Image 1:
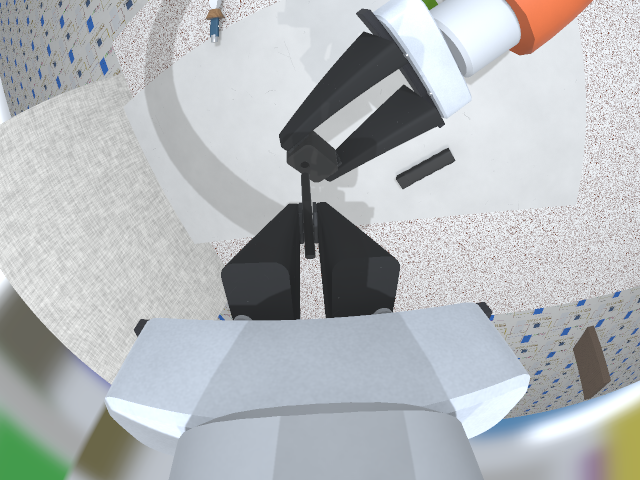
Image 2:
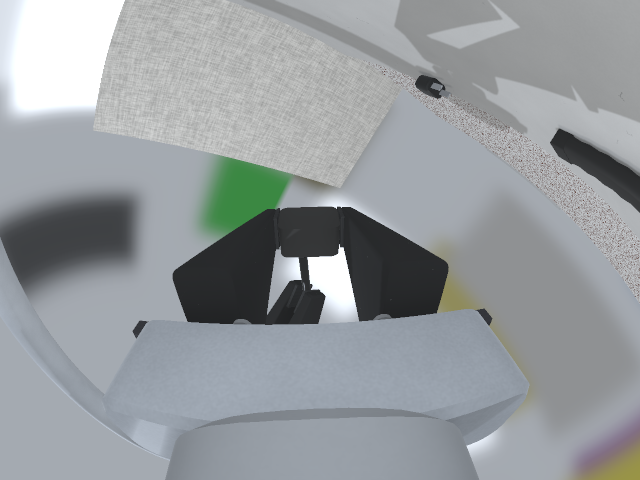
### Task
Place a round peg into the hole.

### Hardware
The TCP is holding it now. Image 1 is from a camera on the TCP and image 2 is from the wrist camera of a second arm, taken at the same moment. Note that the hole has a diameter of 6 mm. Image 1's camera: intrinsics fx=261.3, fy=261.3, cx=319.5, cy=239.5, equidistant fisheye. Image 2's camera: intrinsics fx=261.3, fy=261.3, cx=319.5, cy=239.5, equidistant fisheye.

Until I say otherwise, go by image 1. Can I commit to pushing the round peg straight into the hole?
No. Swing the round peg's back end 2° toward the camera, pivoting on its tip. Then slide it straight in.
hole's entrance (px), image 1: (304, 165)
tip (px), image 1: (305, 175)
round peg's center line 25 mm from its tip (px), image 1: (307, 206)
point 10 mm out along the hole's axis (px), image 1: (305, 175)
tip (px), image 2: (302, 255)
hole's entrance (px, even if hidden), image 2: (302, 242)
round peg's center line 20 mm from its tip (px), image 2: (305, 277)
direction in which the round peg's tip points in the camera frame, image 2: [-0.04, -0.80, -0.60]
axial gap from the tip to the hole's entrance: 10 mm
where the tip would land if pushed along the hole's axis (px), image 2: (302, 242)
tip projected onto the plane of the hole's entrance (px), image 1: (304, 165)
